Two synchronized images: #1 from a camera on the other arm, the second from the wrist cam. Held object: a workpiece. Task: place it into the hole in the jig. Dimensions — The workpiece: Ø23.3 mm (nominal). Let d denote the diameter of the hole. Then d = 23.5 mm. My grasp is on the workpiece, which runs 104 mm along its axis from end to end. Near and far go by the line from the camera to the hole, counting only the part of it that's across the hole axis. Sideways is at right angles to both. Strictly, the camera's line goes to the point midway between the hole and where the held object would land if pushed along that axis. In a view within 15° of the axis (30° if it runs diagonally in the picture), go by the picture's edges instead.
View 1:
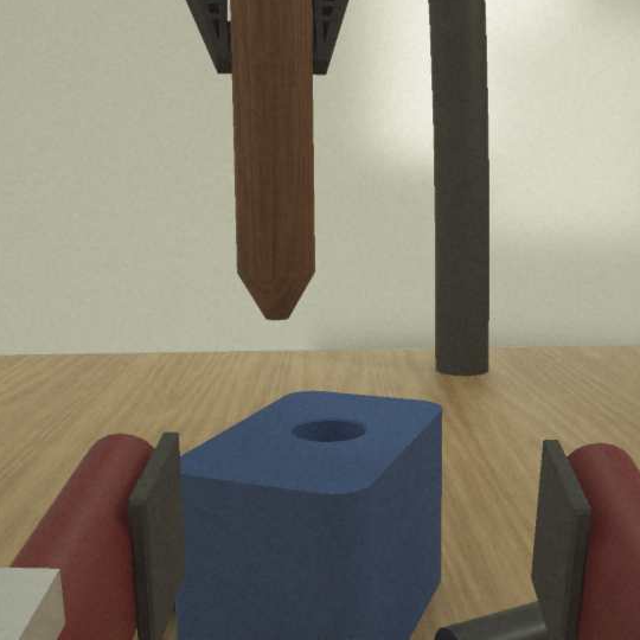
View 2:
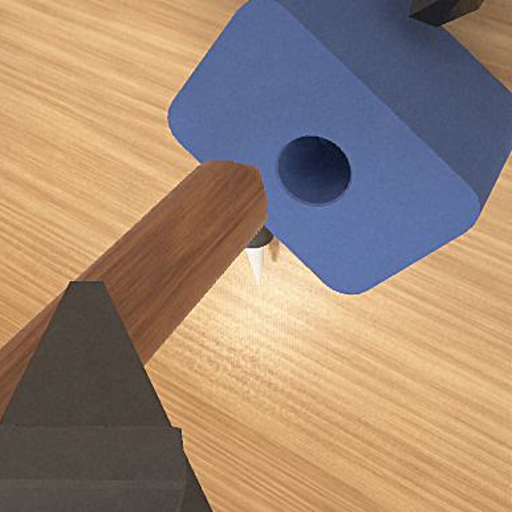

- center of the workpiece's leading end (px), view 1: (277,318)
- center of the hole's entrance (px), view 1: (328,429)
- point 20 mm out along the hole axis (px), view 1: (327,367)
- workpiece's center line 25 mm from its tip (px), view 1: (275,235)
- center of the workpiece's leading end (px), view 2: (249,176)
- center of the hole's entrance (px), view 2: (312,171)
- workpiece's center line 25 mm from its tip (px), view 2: (205,222)
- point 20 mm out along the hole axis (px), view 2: (286,202)
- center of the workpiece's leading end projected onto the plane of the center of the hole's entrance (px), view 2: (304,119)
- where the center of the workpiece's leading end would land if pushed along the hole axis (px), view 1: (279,438)
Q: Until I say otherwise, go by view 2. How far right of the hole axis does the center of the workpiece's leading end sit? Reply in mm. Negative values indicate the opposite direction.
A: -12.7
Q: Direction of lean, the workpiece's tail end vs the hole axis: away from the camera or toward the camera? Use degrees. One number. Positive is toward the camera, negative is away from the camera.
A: 0
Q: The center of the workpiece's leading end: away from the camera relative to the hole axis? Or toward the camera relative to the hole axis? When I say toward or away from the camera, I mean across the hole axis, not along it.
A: toward
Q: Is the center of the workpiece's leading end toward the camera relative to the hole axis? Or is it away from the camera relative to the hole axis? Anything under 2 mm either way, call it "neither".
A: toward
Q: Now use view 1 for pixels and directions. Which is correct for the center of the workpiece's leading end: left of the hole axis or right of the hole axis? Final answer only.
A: left
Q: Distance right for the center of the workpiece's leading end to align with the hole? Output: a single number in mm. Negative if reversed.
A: 15.2
